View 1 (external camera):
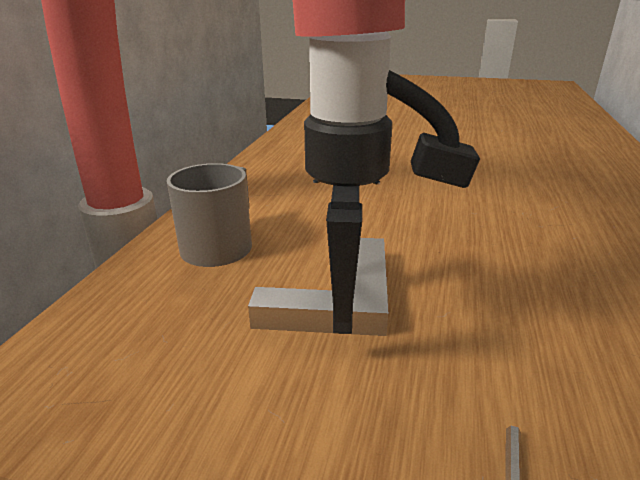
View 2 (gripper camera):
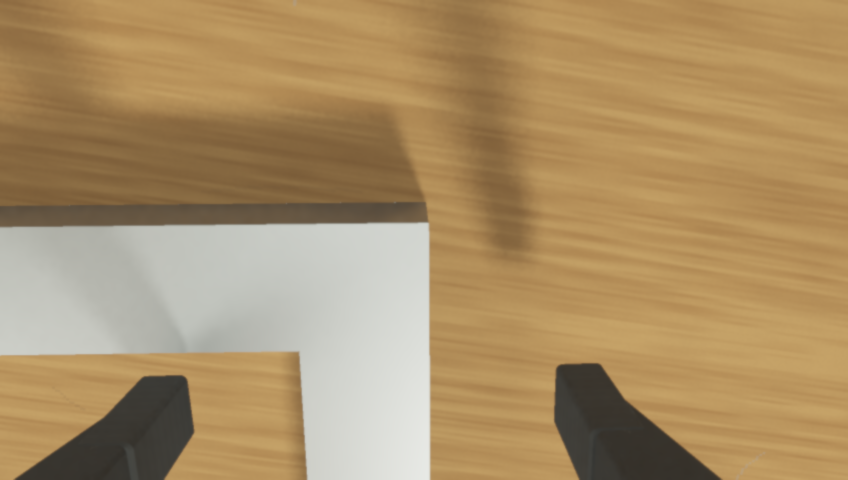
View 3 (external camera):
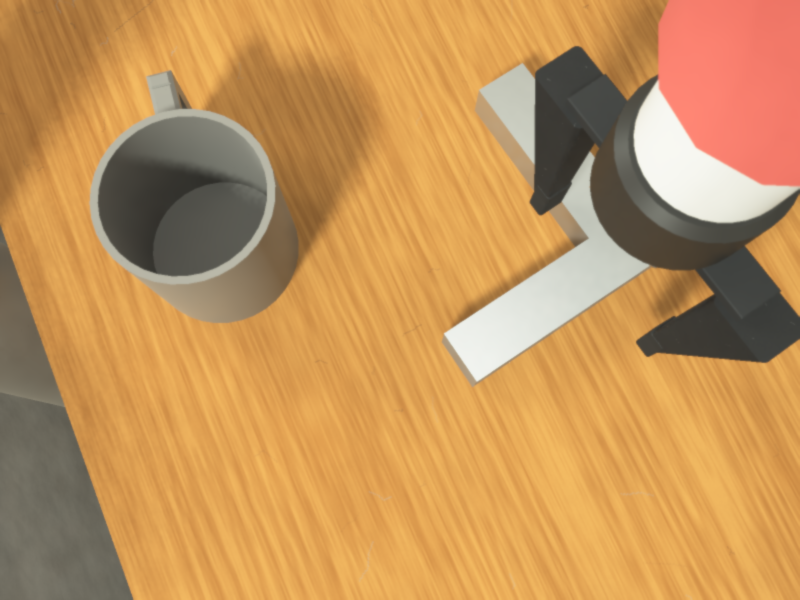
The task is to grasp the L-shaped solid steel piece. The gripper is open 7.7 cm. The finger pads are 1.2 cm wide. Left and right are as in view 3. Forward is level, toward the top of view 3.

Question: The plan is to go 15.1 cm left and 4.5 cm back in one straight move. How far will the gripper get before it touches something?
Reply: About 12.1 cm
